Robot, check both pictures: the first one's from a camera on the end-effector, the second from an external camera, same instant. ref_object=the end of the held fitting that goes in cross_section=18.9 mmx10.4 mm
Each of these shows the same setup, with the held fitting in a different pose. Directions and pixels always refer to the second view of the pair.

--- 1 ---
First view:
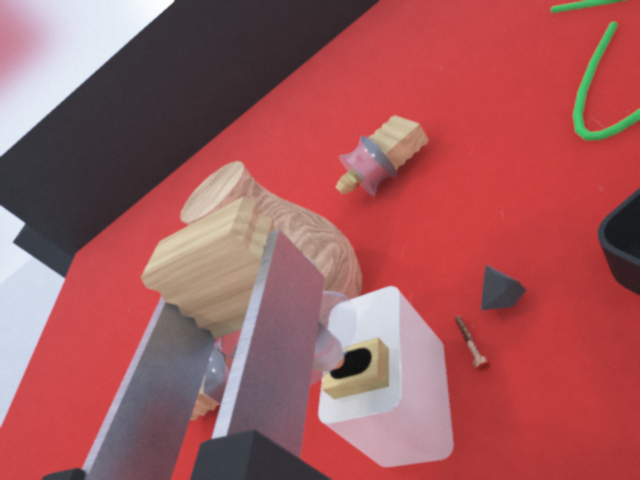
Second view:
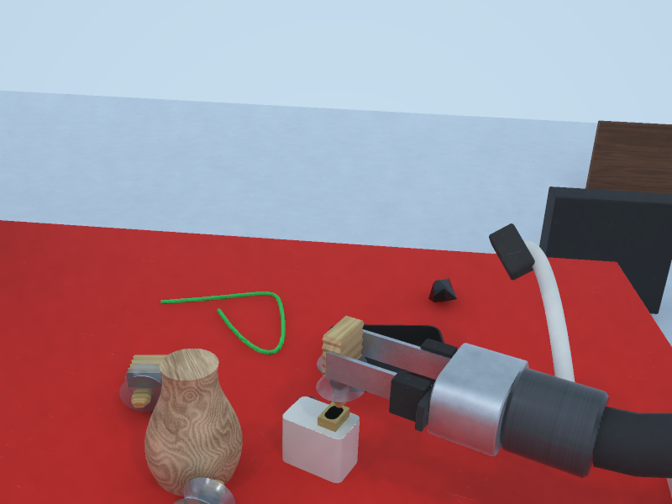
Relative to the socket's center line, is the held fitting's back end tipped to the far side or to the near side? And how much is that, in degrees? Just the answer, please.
0°
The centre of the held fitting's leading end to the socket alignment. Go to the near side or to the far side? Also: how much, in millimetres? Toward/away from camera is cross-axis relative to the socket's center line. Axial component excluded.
3 mm to the far side
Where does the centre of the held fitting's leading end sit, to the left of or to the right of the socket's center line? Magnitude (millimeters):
5 mm right
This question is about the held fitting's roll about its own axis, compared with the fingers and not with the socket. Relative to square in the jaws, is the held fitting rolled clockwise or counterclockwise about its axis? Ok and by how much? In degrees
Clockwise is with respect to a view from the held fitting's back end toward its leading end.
0°

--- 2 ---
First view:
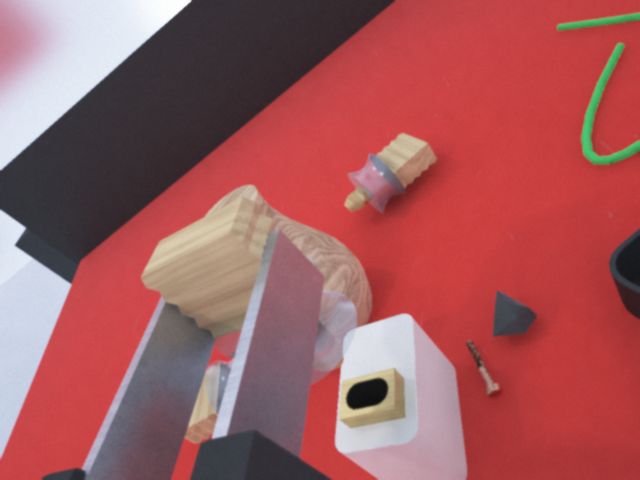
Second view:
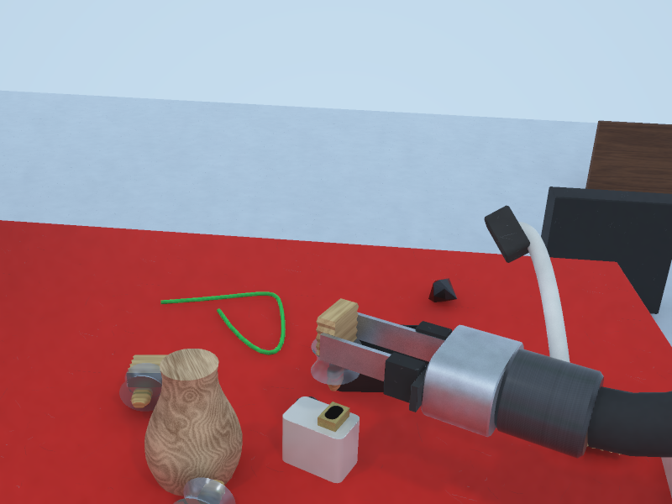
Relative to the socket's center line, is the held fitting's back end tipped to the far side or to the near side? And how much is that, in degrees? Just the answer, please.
0°
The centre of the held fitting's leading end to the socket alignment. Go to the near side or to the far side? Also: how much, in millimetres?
0 mm
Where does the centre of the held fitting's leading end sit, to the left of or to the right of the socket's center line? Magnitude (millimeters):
0 mm
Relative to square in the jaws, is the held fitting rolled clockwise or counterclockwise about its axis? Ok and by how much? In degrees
0°

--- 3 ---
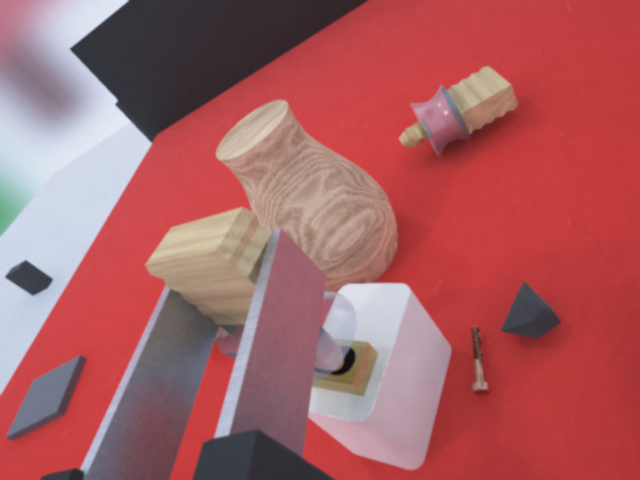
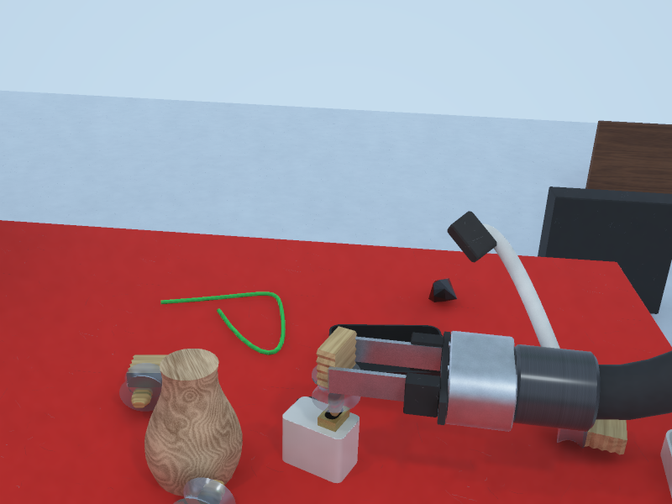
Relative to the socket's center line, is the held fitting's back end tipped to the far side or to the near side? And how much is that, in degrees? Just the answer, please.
3° to the near side
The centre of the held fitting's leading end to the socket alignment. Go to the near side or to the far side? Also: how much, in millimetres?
0 mm
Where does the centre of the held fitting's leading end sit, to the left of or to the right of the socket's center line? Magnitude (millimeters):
2 mm right
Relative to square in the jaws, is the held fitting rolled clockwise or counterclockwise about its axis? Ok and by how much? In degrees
17° clockwise

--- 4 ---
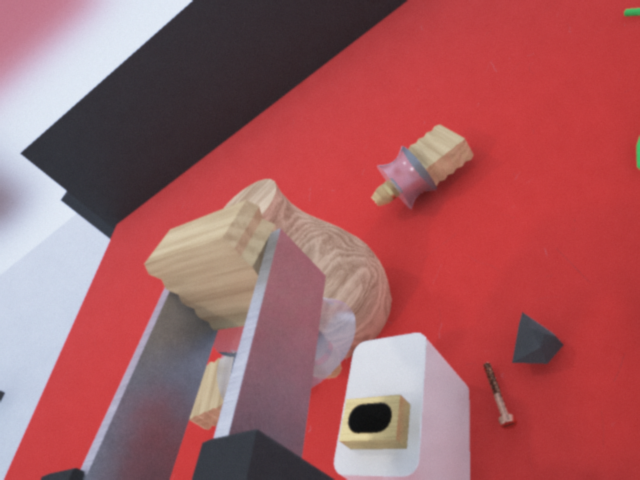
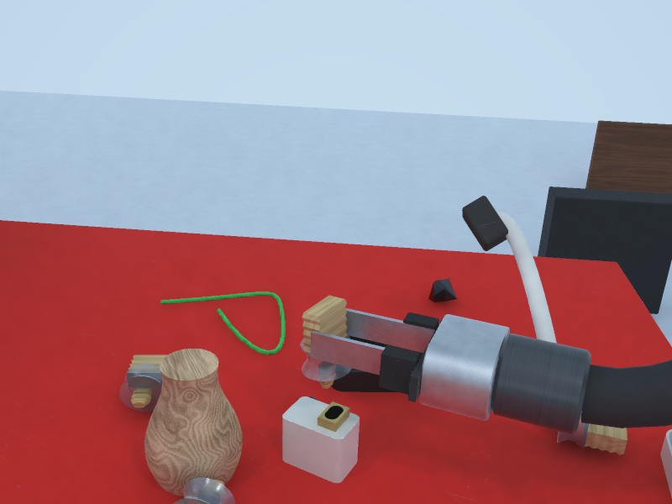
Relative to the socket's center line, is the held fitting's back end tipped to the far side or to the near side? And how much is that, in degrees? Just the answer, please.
2° to the far side
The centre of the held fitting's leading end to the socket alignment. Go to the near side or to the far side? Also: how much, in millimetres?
1 mm to the near side
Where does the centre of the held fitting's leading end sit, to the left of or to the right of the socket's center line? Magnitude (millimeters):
7 mm left
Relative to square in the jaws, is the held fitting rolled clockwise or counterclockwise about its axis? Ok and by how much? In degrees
11° clockwise

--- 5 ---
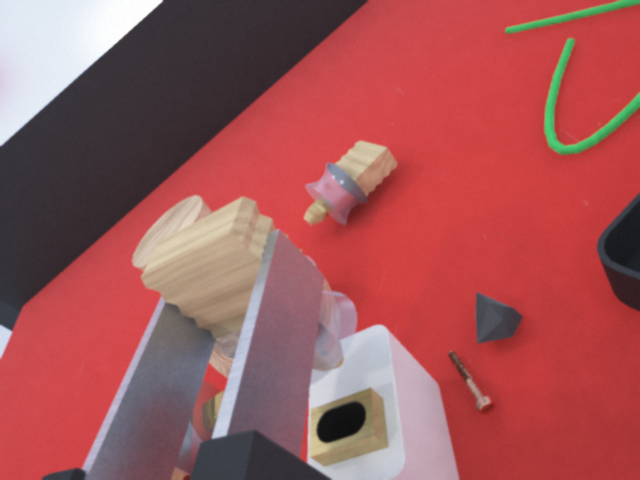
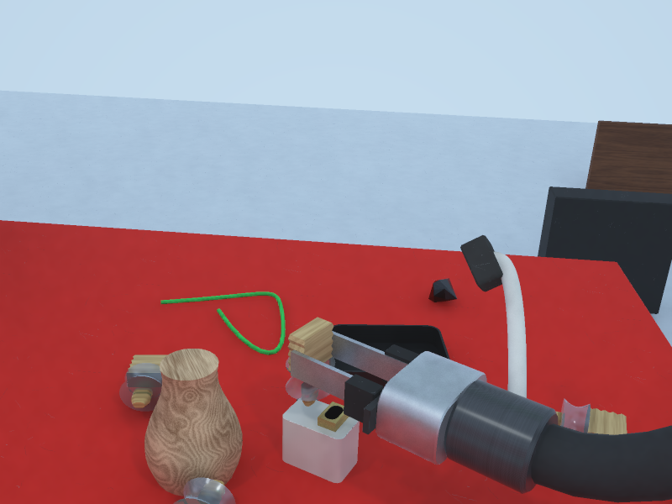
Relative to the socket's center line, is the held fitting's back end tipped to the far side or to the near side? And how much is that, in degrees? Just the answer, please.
0°
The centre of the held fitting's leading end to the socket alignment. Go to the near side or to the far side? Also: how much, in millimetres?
10 mm to the near side
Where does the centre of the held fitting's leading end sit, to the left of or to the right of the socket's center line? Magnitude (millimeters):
22 mm left
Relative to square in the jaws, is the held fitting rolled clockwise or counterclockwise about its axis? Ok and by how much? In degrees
0°

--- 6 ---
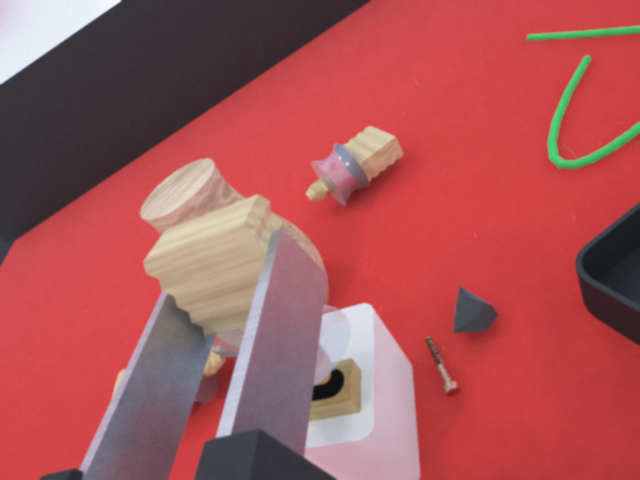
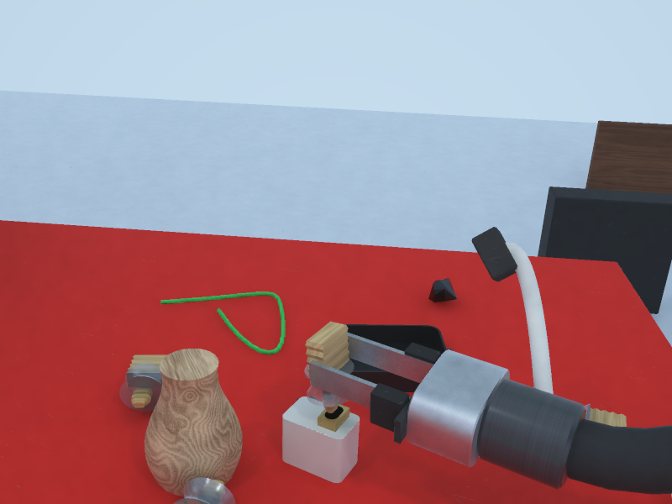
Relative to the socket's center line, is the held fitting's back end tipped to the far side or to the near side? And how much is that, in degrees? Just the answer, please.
3° to the far side
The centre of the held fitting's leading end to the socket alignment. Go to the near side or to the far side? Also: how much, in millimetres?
1 mm to the near side
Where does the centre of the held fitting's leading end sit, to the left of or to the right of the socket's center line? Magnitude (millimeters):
2 mm left
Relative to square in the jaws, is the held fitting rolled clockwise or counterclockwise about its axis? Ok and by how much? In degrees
1° counterclockwise
